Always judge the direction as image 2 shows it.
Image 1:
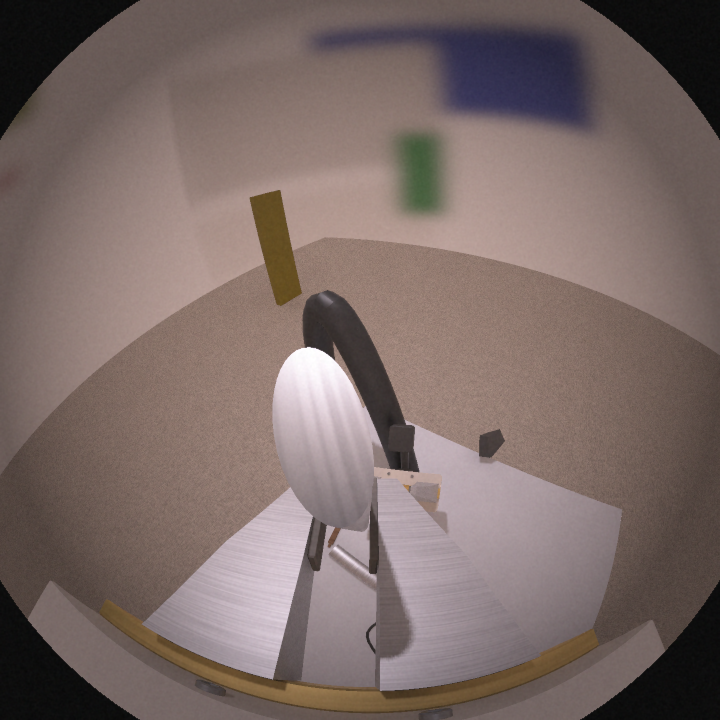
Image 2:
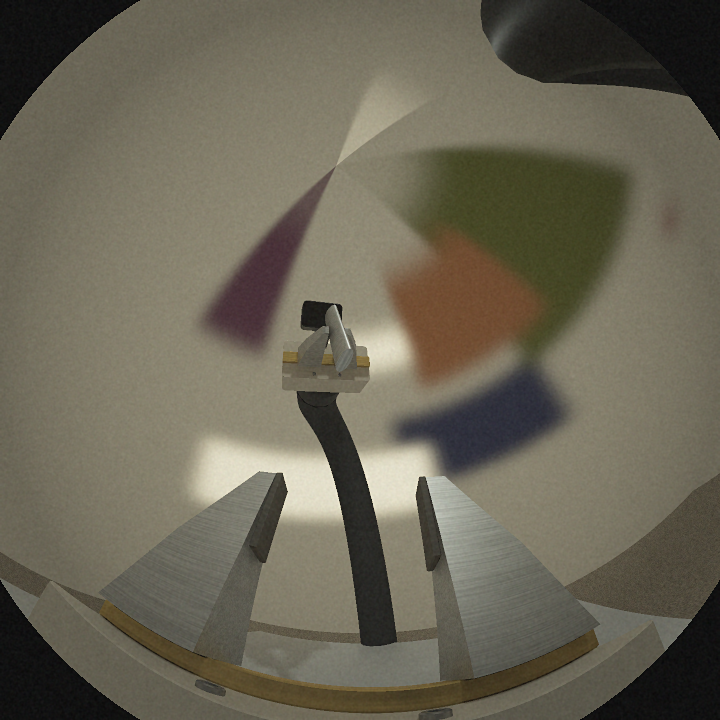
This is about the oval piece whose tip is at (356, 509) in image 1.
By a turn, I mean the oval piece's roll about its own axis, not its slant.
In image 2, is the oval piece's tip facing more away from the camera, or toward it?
Toward
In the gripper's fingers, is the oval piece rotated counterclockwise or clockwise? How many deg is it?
18 deg clockwise
